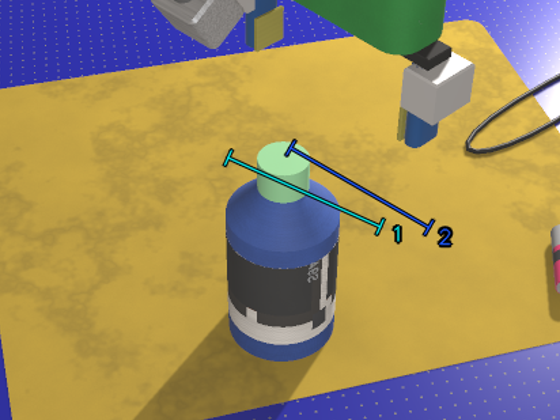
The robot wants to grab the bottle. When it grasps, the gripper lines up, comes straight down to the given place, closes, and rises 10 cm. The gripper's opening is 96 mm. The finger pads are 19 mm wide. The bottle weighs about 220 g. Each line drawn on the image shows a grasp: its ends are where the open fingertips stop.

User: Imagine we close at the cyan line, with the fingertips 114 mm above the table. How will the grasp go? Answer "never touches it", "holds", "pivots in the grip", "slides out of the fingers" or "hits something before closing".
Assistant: holds
